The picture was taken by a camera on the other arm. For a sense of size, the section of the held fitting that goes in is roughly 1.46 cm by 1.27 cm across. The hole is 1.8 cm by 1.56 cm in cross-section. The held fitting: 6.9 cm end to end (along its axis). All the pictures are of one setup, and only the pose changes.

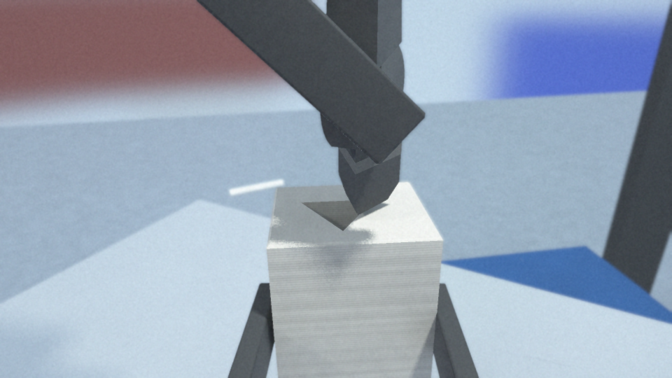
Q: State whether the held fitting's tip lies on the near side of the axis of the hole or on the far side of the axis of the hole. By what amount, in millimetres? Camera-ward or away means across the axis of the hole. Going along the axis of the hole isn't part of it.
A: near side, 0.2 mm
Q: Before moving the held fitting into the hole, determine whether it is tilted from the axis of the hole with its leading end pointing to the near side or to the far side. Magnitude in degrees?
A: far side, 6°
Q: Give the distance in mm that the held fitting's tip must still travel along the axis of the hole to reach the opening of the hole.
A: 2.0 mm

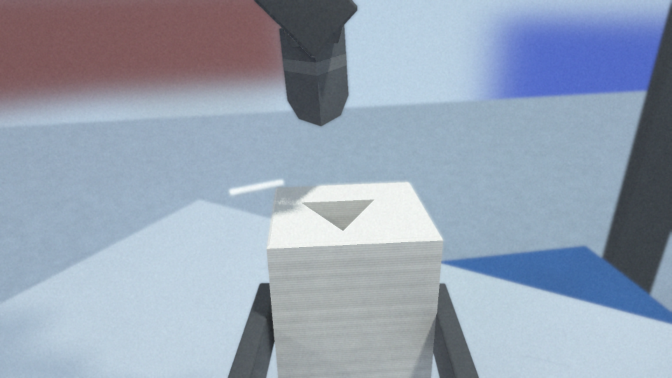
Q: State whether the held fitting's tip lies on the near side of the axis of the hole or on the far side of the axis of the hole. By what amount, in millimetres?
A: far side, 6.9 mm
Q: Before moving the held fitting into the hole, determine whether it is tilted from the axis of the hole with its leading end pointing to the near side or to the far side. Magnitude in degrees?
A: 0°
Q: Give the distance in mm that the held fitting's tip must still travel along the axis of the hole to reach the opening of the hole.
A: 19.6 mm

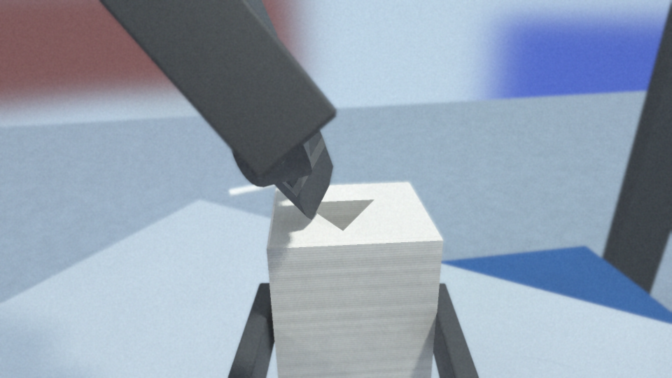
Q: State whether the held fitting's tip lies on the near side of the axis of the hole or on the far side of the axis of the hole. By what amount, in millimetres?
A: near side, 0.7 mm
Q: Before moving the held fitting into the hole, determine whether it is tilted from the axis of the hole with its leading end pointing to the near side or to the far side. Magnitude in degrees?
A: far side, 25°
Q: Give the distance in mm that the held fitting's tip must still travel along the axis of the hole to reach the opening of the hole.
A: 3.0 mm

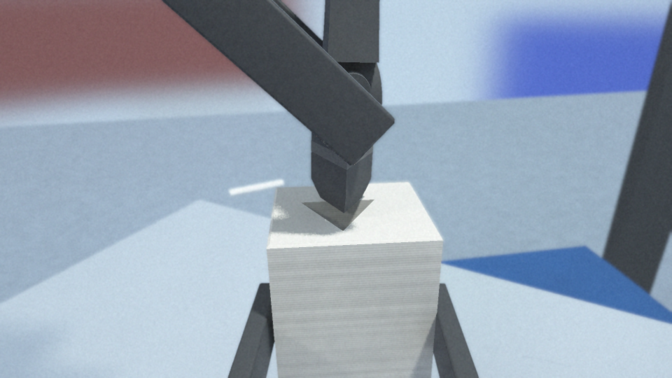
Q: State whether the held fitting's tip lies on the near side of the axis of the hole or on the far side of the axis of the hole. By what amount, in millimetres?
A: far side, 1.7 mm
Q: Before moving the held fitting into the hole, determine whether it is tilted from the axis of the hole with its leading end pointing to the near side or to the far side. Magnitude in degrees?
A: 0°
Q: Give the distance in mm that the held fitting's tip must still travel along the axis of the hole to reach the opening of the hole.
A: 1.1 mm

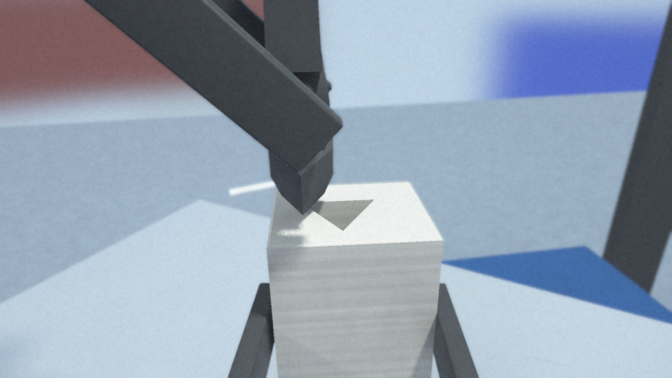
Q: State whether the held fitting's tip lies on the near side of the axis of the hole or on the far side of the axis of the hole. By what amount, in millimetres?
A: near side, 0.4 mm
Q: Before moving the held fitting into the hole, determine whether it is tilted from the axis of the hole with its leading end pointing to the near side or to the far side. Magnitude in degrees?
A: far side, 8°
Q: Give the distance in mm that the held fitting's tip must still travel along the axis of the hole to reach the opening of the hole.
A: 2.7 mm

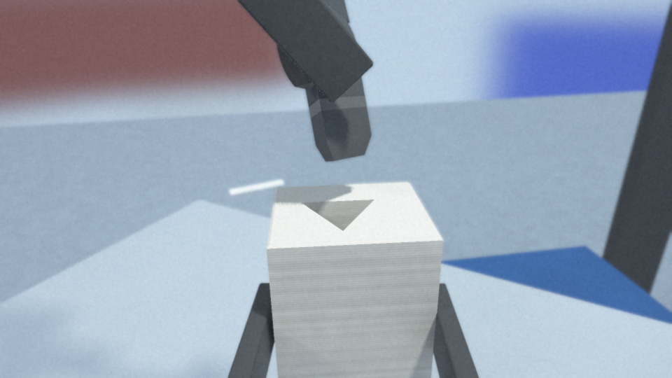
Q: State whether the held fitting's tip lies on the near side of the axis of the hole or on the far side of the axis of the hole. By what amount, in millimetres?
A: far side, 6.0 mm
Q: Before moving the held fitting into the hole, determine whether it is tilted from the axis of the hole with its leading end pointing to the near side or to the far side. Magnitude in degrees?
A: near side, 18°
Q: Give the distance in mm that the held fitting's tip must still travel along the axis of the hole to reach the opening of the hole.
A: 10.4 mm

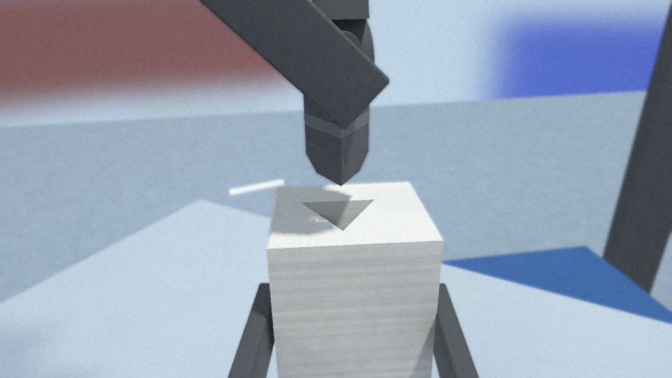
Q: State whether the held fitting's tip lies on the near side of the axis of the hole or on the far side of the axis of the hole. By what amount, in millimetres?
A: 0.0 mm
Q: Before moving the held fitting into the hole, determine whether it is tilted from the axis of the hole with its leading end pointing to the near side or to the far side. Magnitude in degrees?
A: 0°
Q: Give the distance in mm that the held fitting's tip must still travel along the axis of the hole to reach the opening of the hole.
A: 8.3 mm

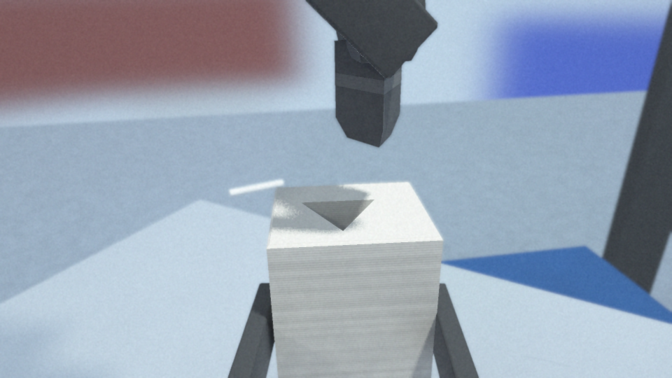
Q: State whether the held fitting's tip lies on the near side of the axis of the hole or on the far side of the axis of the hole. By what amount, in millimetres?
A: near side, 0.8 mm
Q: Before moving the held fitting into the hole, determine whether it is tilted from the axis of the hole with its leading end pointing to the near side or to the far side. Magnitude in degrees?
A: 0°
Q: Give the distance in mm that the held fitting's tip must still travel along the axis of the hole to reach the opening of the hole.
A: 17.1 mm
